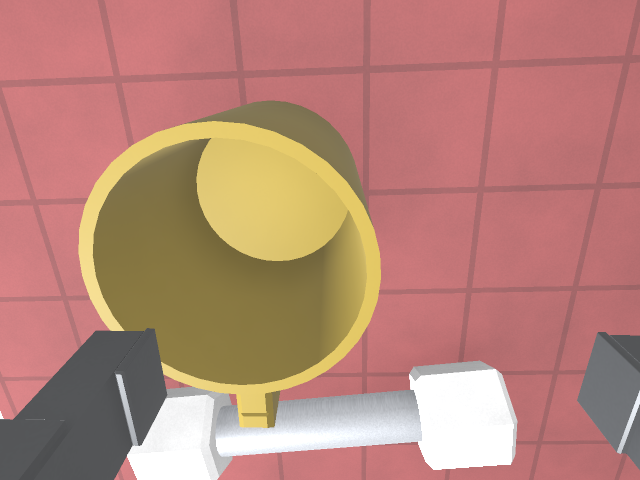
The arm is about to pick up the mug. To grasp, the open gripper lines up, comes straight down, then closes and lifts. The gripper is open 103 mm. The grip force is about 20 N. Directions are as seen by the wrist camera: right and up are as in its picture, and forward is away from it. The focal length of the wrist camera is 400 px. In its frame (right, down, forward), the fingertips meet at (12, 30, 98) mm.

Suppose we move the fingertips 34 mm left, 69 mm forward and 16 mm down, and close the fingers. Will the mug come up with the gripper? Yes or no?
Yes

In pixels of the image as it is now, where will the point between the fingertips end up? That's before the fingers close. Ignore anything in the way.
(267, 350)

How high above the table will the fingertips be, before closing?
40 mm
